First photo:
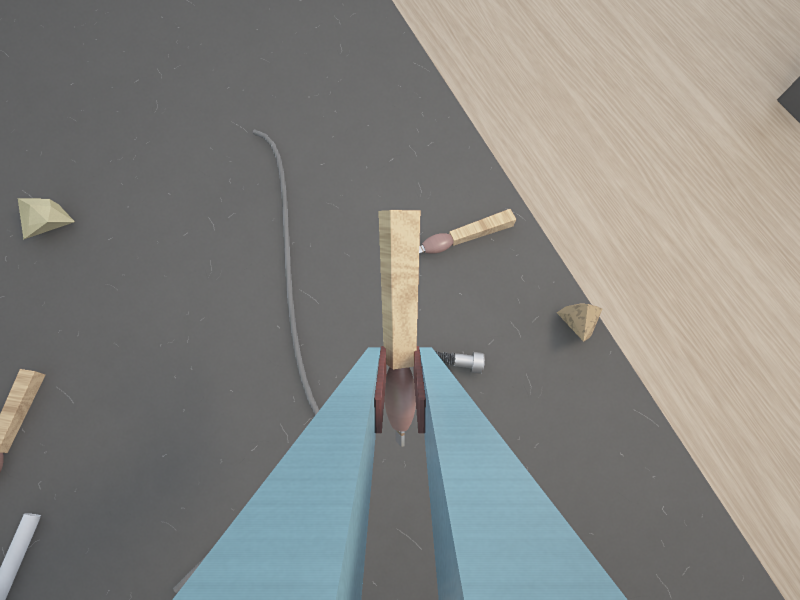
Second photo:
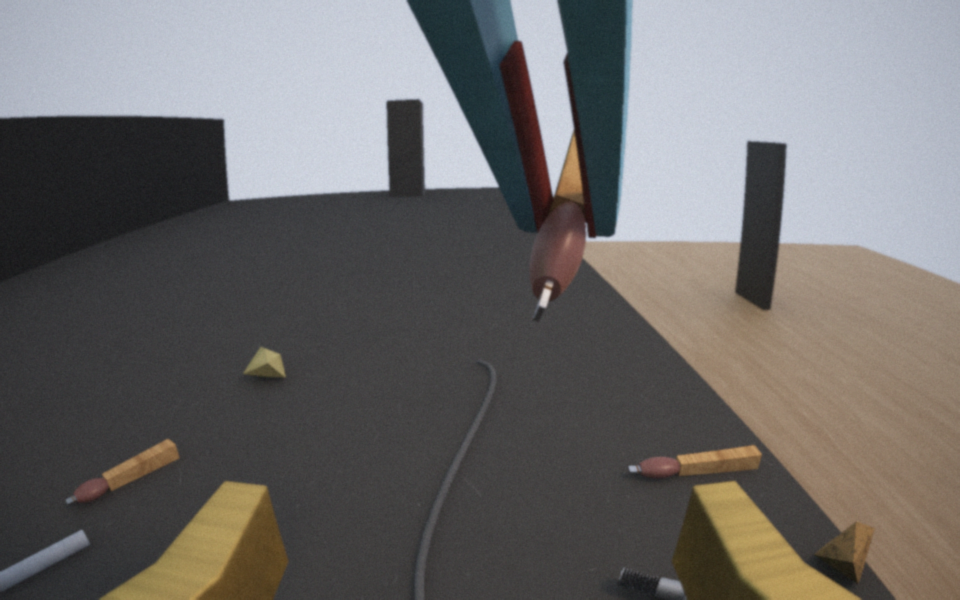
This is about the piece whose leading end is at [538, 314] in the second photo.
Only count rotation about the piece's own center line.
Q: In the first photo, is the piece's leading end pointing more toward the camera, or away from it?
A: Away
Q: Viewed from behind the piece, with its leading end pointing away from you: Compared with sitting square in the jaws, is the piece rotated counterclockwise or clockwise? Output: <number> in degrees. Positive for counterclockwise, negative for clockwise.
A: 23
